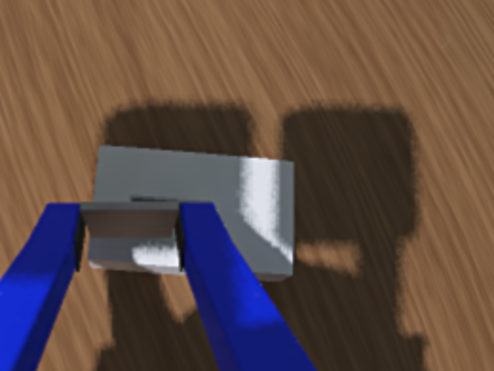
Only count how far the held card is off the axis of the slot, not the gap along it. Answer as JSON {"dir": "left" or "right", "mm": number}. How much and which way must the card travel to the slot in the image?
{"dir": "right", "mm": 13}
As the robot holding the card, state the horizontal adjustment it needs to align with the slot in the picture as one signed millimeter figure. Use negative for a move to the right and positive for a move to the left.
-13 mm
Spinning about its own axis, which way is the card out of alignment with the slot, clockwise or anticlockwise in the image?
It's out anticlockwise.
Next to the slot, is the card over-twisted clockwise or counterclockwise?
counterclockwise
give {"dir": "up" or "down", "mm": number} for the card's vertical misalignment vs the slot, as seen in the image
{"dir": "down", "mm": 9}
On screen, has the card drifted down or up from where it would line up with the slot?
Down
